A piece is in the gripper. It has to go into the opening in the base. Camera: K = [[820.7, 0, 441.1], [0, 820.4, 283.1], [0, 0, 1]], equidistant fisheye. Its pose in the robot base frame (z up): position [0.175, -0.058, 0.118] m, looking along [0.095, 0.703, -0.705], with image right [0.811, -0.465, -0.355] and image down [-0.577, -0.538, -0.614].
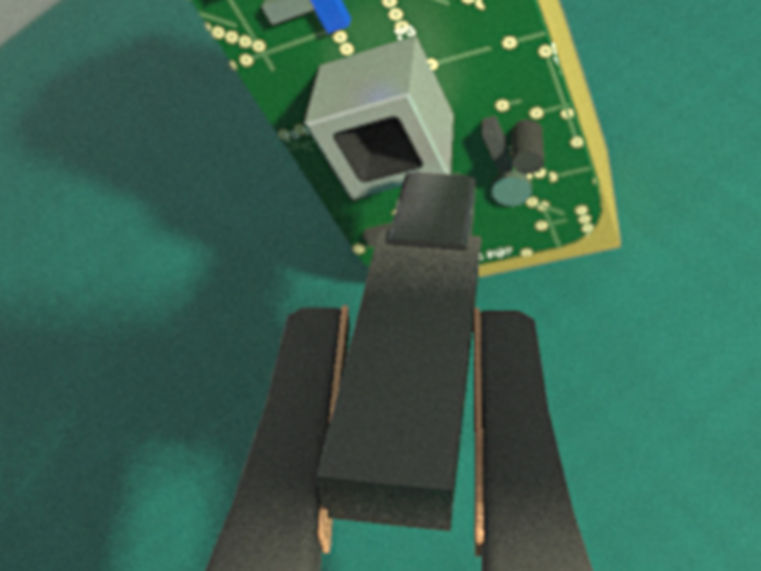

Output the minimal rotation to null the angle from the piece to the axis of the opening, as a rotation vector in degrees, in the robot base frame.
[8, -5, 0]
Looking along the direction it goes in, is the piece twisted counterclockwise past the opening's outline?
No.
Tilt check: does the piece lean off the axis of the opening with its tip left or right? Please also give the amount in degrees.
4° right
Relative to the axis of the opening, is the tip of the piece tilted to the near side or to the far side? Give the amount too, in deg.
8° to the far side
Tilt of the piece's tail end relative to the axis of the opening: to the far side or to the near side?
Near side
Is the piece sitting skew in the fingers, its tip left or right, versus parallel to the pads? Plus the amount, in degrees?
5° right
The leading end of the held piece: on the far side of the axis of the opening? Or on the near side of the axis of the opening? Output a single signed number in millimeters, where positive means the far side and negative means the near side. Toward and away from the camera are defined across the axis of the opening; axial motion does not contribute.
3.0
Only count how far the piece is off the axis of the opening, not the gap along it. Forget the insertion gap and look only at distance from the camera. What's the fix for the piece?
Move it toward the camera.
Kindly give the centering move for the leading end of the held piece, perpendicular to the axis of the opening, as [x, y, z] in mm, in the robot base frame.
[-6.0, 3.8, 6.9]
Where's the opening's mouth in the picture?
x=378, y=150
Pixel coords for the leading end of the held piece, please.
x=440, y=195
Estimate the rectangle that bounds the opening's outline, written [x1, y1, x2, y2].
[329, 113, 426, 184]
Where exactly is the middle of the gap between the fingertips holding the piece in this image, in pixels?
x=411, y=317
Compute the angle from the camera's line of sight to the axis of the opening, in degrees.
41
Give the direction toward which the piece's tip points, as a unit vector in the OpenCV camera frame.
[0.10, -0.66, 0.74]
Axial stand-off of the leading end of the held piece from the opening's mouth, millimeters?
4.8 mm
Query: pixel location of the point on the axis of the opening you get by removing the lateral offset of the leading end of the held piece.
x=375, y=173
